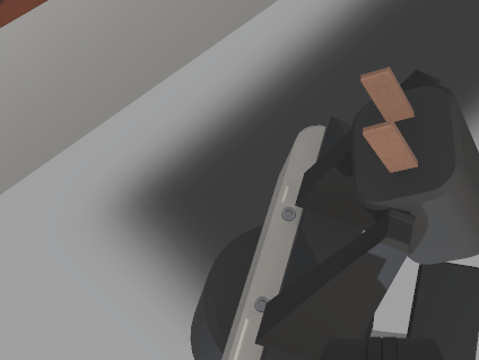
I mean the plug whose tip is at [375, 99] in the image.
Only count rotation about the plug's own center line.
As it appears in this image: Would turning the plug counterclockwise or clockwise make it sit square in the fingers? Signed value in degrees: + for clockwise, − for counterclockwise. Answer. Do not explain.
11
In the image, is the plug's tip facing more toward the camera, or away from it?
toward
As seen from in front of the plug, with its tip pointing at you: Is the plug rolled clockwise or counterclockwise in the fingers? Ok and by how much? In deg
11 degrees counterclockwise
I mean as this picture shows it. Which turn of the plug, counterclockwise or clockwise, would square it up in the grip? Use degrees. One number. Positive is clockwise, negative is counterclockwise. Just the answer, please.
11
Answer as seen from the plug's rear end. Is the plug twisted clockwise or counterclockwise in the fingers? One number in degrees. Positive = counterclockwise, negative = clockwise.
-11
